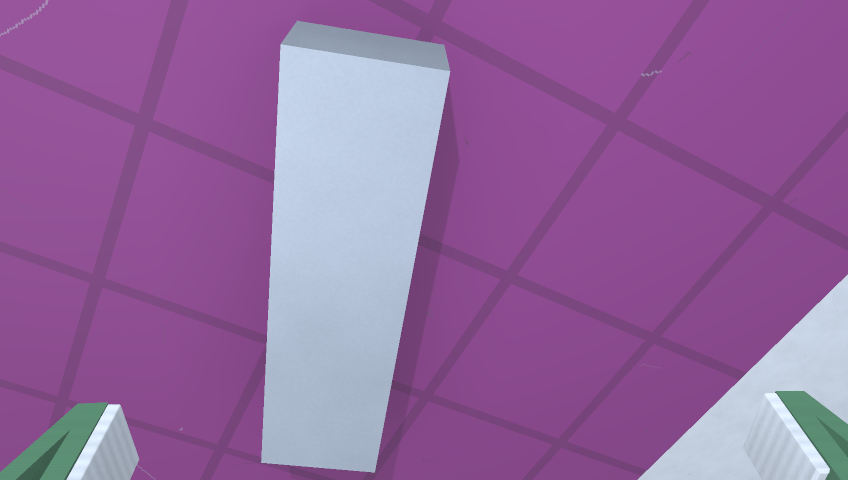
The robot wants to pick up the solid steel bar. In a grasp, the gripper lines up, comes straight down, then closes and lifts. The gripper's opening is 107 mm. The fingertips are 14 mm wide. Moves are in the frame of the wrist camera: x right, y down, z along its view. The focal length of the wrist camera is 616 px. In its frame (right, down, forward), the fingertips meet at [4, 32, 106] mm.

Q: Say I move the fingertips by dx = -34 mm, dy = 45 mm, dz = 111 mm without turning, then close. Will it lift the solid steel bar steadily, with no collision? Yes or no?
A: No

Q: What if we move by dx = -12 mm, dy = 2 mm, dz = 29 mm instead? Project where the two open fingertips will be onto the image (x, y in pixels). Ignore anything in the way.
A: [140, 396] and [628, 388]
